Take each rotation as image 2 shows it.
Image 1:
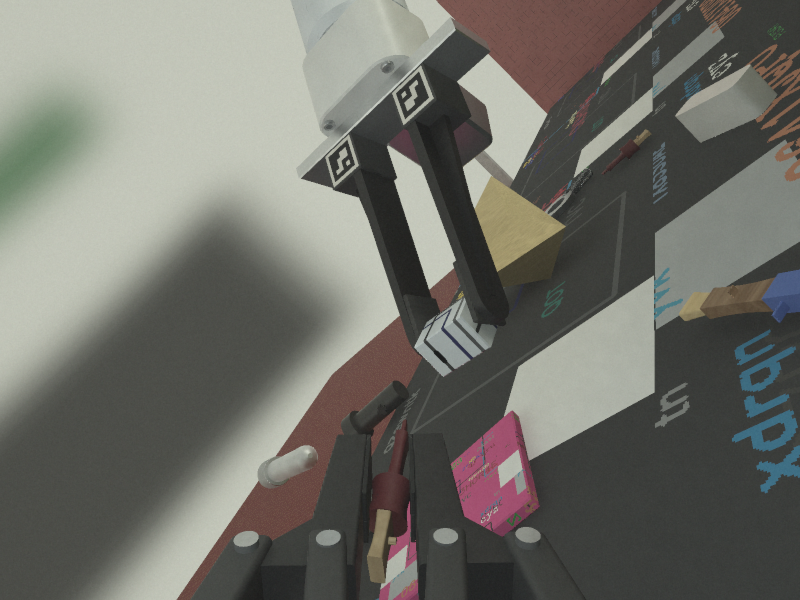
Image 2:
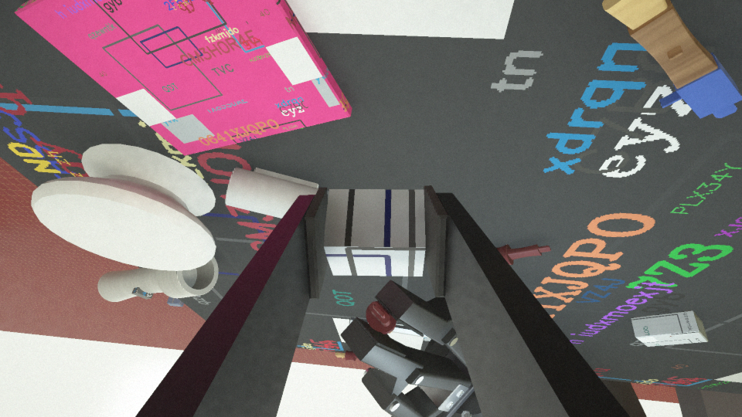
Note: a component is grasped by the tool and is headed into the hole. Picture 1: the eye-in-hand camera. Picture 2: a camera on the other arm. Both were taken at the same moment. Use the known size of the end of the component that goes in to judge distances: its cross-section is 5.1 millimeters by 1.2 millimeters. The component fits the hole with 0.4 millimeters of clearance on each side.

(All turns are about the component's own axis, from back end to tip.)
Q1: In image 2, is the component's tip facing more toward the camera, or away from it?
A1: Toward

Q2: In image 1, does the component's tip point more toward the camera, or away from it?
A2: Away

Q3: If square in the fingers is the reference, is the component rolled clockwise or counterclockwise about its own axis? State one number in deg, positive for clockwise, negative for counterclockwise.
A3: 2
